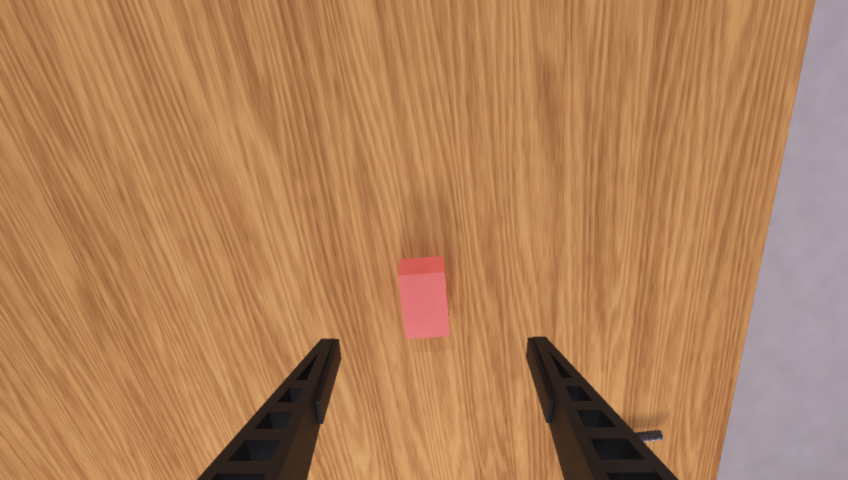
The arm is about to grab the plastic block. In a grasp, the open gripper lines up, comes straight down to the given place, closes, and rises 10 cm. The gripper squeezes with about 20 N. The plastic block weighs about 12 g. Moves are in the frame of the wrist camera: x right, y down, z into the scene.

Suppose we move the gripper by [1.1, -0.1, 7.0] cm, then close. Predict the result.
It's held firmly, and lifts cleanly.

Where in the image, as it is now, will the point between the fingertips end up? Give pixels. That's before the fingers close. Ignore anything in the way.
[452, 311]
